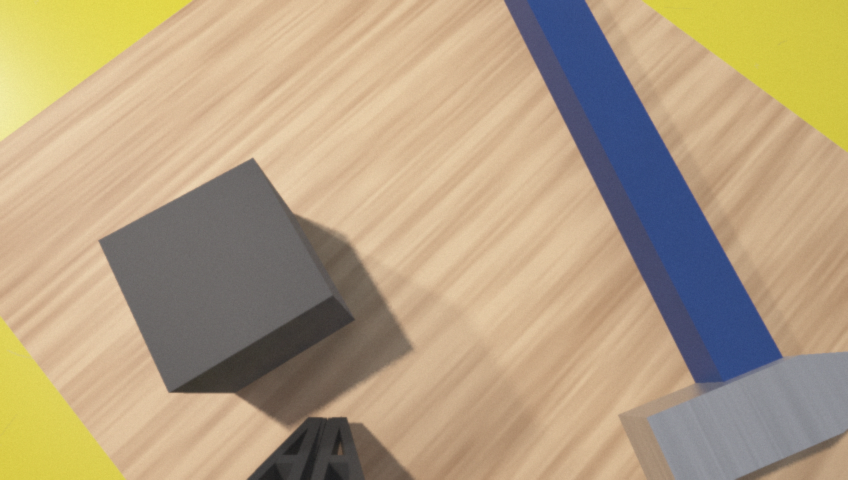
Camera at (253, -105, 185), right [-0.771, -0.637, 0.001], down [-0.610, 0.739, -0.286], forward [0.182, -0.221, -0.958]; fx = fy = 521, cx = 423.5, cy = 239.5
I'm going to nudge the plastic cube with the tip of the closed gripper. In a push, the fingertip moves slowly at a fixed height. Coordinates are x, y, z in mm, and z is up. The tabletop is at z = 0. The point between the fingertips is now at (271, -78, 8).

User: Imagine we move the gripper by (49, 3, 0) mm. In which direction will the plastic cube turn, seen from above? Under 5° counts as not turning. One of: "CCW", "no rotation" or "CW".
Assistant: CW

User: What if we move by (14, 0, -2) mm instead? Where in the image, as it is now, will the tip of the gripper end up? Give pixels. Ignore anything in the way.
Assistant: (298, 394)
